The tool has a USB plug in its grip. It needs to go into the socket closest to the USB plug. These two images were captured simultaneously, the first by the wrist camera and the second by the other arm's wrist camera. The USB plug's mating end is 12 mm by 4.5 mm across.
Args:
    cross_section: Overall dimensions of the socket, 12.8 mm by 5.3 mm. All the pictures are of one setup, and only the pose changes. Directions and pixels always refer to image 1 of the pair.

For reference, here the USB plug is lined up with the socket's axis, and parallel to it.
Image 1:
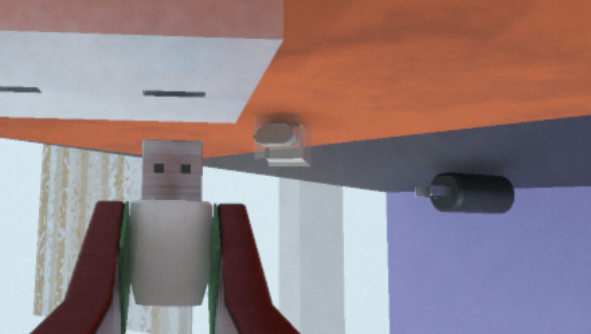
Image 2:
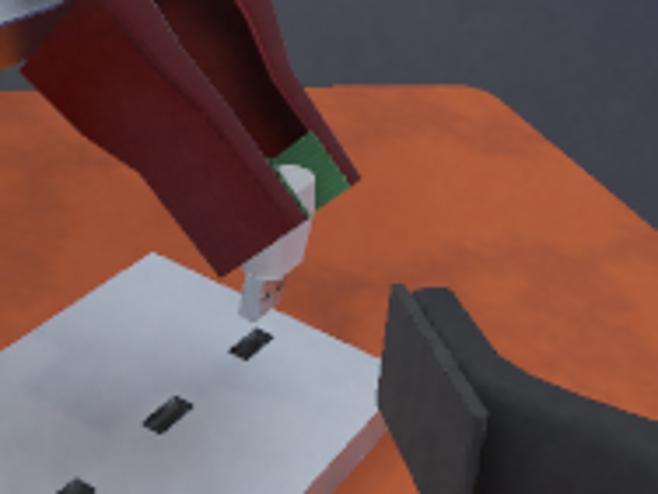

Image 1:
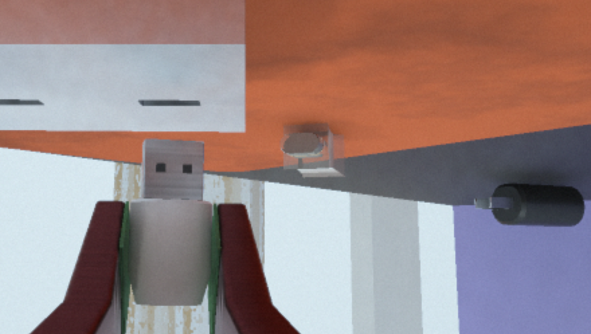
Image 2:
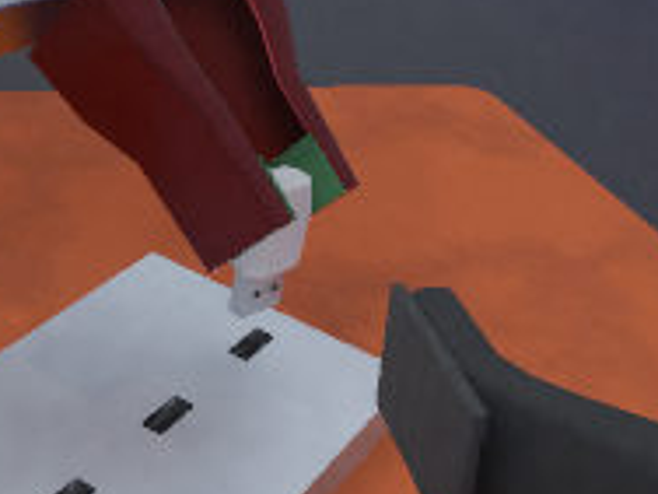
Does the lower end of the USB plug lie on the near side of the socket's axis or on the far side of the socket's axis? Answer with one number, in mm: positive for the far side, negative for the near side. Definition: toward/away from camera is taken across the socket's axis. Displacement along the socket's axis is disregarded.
-2.2

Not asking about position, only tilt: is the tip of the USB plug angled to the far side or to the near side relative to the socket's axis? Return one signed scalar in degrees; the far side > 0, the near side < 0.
-0.3

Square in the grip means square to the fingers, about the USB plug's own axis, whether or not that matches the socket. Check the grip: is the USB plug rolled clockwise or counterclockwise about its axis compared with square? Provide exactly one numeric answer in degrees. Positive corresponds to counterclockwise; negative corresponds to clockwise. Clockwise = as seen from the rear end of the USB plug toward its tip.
-8.2

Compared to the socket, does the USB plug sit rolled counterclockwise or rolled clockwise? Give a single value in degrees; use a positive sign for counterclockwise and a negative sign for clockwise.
-14.8

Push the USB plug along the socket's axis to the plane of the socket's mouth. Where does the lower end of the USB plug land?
(174, 100)

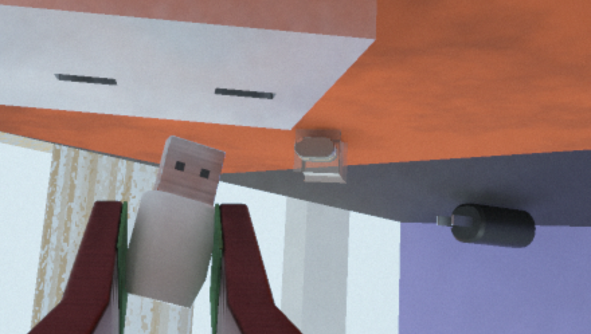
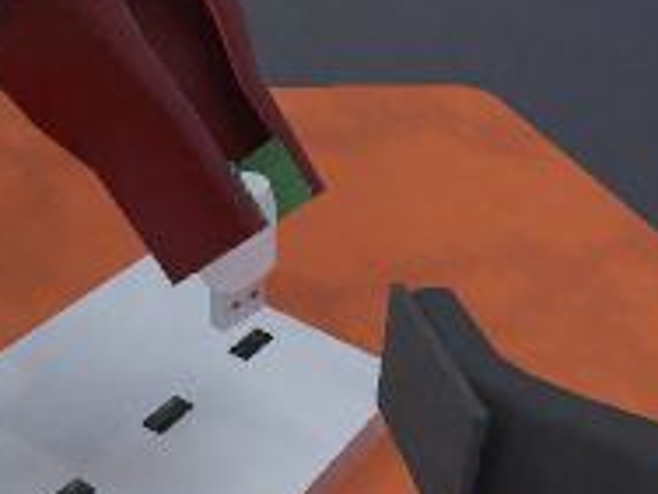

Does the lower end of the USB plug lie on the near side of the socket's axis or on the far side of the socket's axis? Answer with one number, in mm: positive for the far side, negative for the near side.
-1.2

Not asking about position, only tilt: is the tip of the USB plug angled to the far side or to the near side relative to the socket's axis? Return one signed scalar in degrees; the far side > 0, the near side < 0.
5.7

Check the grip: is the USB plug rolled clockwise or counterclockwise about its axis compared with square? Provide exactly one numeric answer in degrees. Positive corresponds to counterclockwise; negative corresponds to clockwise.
-13.7

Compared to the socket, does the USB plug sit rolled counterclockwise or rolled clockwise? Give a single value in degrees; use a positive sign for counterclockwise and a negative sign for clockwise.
-12.9

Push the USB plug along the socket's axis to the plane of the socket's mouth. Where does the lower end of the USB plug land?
(200, 89)

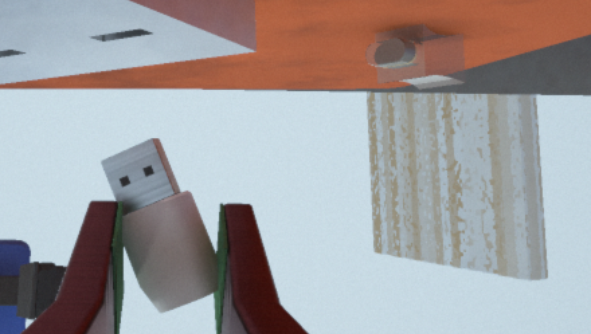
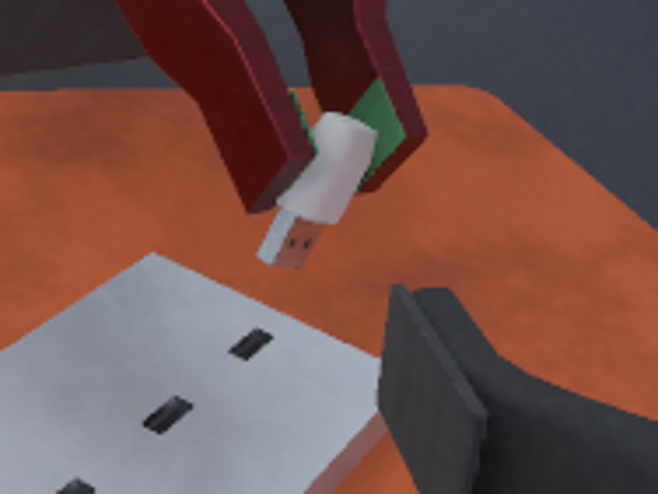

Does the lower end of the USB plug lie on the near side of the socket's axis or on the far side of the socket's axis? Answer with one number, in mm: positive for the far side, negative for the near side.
1.6

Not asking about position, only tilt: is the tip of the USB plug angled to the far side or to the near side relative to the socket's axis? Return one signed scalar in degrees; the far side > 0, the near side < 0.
5.3

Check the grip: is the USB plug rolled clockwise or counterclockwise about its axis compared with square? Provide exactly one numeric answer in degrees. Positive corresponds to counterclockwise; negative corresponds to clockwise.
17.3

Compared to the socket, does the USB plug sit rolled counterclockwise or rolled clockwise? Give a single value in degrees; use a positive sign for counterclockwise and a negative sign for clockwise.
-14.3

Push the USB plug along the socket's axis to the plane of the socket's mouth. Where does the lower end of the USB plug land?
(127, 37)
